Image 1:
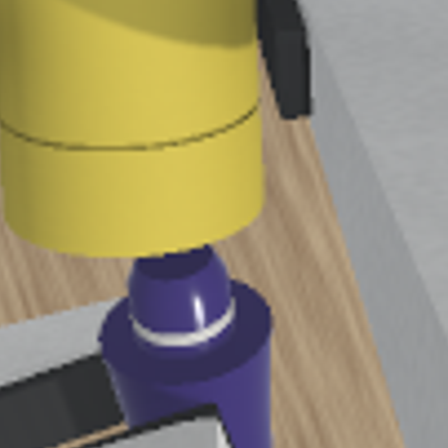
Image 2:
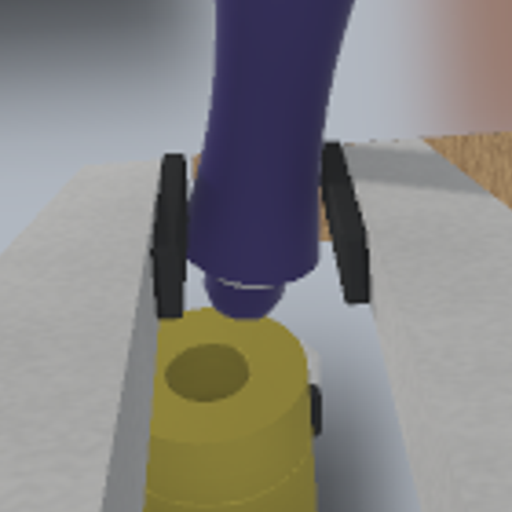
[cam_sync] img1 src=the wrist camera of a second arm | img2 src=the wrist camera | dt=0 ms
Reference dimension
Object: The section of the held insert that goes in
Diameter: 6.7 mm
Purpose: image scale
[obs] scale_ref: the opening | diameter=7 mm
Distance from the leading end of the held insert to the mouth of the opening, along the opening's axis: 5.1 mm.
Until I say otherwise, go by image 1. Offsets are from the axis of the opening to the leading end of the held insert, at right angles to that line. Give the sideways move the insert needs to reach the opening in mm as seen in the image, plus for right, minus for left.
-2.4 mm
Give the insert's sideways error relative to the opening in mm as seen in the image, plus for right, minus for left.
+2.4 mm
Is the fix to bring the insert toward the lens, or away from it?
Toward the lens, 3.1 mm.
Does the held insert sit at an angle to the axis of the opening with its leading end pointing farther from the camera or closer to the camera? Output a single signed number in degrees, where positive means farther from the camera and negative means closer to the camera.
-11
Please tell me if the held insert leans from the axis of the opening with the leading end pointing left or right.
left
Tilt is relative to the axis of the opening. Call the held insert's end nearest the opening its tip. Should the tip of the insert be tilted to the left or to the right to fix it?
The tip should be tilted to the right.
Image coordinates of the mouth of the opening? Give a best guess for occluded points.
(133, 202)
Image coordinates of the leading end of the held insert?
(173, 256)
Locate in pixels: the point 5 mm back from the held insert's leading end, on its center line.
(184, 320)
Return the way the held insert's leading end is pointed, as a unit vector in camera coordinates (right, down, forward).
[-0.14, -0.93, -0.33]
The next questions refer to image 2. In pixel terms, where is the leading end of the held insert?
(241, 302)
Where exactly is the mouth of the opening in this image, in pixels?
(208, 371)
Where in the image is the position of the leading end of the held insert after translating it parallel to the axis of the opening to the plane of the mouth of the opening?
(245, 350)
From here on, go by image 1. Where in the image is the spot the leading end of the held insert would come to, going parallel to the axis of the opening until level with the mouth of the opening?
(169, 182)
